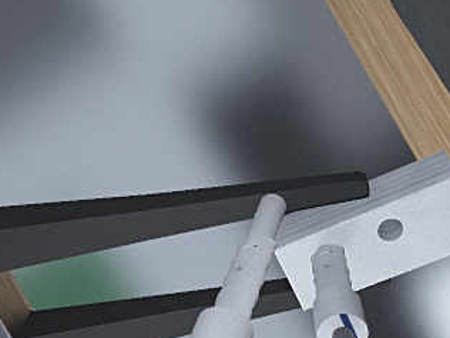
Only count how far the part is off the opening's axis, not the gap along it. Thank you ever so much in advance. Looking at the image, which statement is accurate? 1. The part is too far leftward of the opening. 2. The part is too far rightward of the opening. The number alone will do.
1
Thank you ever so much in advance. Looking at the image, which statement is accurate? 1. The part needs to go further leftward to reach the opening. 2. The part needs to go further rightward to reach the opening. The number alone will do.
2
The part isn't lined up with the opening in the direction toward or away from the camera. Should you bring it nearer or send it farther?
Farther
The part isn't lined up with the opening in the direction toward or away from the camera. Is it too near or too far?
Too near
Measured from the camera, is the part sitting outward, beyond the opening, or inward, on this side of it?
Inward
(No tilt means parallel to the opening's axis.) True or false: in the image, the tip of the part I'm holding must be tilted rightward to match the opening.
False
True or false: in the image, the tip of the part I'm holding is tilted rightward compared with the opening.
True
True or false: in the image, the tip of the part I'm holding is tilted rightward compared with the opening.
True
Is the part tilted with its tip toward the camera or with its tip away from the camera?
It's tilted 9° with its tip toward the camera.
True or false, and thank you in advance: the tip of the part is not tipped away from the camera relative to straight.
True
